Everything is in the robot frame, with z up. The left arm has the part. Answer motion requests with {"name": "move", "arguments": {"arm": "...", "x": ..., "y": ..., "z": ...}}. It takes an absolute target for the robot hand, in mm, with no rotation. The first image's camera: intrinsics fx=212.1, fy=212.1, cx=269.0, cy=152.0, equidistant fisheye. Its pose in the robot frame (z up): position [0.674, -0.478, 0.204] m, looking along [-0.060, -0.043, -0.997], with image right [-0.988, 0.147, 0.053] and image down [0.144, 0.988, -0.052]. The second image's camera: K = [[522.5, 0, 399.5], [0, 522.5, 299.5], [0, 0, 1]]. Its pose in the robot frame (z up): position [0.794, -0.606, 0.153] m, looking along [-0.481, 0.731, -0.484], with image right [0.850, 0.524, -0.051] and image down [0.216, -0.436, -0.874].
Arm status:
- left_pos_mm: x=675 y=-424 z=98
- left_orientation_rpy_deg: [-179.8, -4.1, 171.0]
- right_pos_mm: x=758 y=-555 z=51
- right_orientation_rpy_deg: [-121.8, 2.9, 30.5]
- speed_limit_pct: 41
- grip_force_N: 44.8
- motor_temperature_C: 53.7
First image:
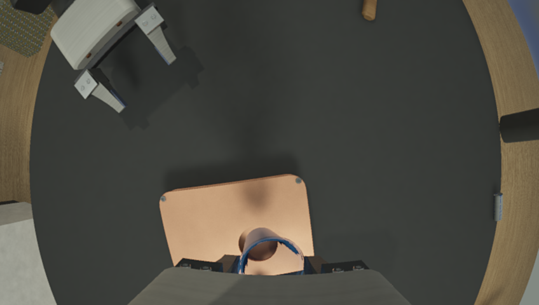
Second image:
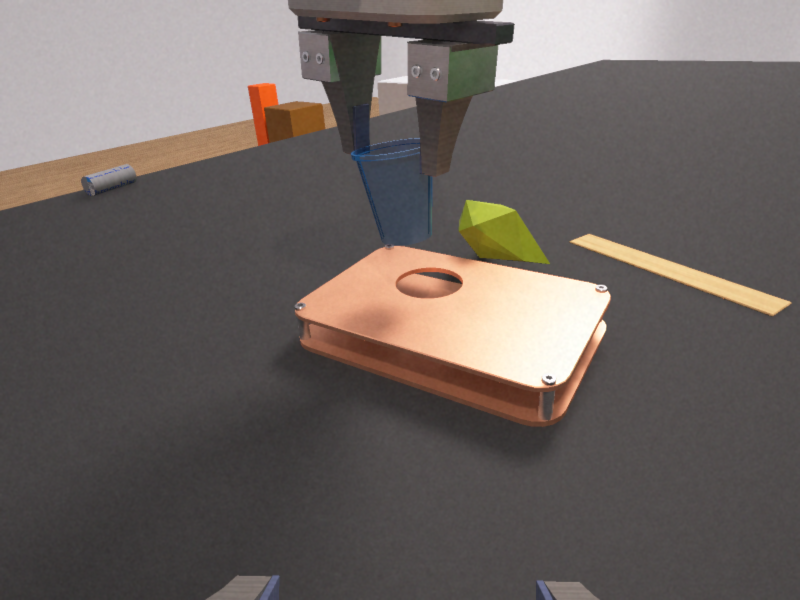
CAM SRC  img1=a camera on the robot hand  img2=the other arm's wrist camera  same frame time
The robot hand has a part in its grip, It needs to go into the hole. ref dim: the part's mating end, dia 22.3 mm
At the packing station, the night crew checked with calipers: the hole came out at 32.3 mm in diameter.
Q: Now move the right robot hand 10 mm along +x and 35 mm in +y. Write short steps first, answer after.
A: Now at x=758 y=-555 z=51
Move by x=10 y=35 z=0
x: 758 + 10 = 768
y: -555 + 35 = -520
z: 51 + 0 = 51
Answer: {"name": "move", "arguments": {"arm": "right", "x": 768, "y": -520, "z": 51}}
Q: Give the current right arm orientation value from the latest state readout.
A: [-121.8, 2.9, 30.5]
